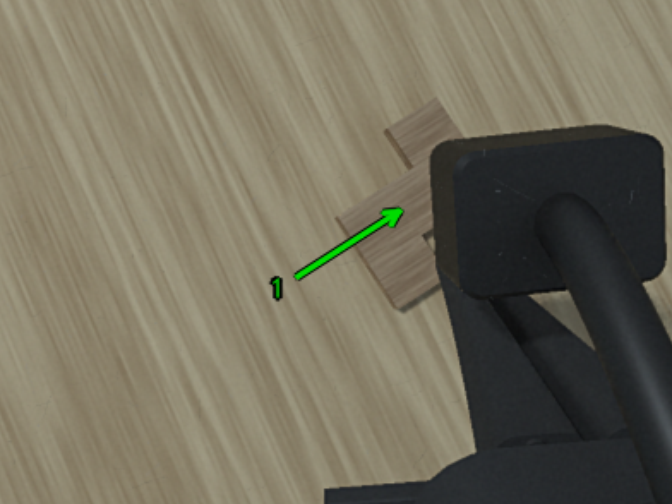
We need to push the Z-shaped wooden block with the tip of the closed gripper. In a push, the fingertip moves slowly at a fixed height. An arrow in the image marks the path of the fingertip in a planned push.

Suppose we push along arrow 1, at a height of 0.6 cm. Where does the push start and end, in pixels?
From (297, 276) to (399, 211)

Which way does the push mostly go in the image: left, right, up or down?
right

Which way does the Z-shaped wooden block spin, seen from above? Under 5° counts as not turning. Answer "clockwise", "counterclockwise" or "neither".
neither
